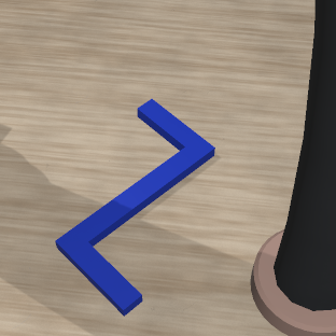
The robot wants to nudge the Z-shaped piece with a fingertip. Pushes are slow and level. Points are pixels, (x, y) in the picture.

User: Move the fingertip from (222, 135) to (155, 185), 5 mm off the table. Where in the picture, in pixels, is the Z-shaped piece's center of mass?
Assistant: (139, 195)

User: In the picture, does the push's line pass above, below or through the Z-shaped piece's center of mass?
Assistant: Through it

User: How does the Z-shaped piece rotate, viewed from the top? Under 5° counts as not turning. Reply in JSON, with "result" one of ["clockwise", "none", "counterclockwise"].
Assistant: {"result": "none"}
